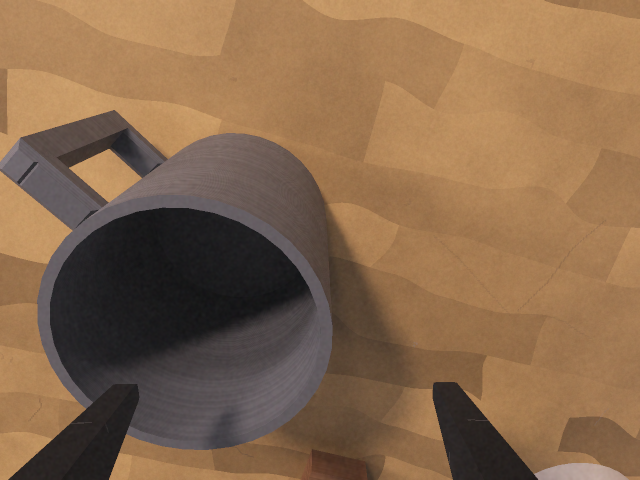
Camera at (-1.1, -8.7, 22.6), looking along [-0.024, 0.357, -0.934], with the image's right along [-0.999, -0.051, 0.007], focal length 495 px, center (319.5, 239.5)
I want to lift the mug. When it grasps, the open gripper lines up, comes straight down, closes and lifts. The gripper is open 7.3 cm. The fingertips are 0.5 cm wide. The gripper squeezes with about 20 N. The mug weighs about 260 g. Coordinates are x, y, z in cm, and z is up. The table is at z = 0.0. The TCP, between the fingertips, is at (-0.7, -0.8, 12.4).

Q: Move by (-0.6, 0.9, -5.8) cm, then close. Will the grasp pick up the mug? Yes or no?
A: Yes
